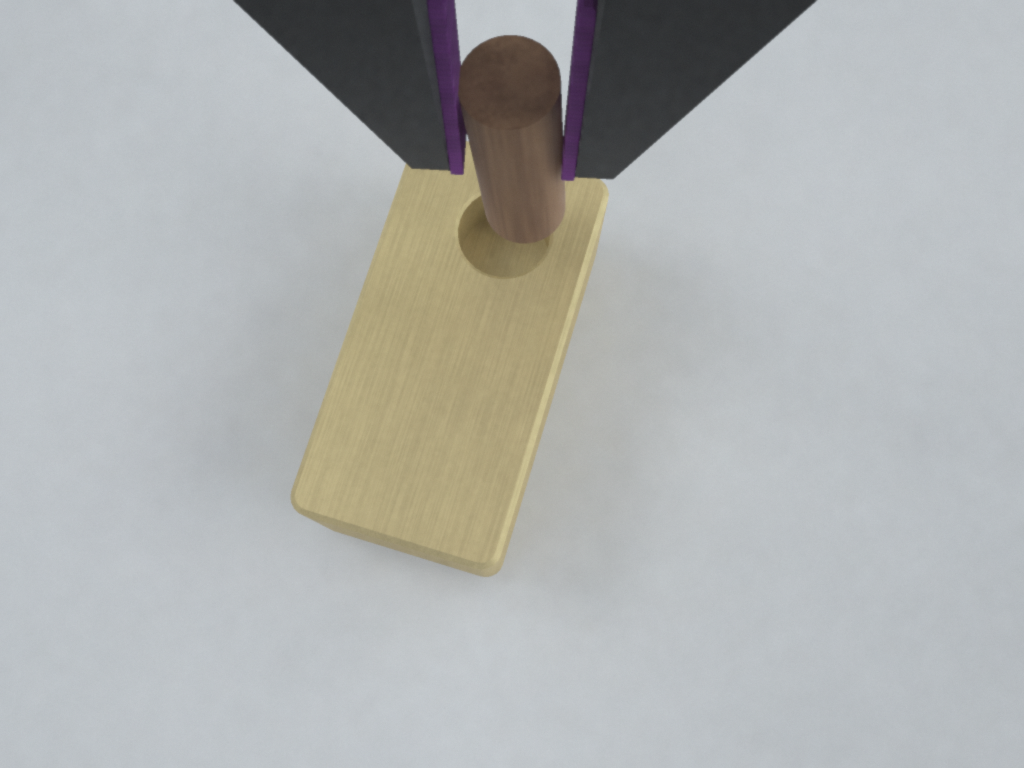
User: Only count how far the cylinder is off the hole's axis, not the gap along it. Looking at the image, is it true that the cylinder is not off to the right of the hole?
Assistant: No
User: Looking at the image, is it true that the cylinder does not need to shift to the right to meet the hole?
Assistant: Yes
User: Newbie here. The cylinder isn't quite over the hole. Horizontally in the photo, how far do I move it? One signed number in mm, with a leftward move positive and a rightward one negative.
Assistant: +3 mm
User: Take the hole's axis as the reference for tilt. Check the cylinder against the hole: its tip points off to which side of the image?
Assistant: Right
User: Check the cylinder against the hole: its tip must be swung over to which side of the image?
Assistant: Left
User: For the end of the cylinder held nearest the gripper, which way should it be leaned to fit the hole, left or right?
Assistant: right
